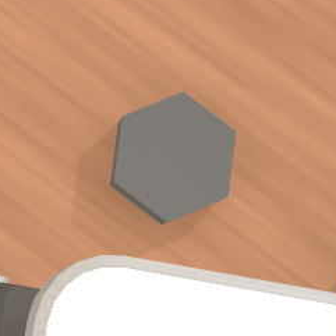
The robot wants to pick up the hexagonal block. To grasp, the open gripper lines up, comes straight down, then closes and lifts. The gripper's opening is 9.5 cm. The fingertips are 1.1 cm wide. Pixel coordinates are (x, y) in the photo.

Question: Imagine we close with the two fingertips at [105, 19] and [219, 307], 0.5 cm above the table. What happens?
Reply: It's held firmly, and lifts cleanly.
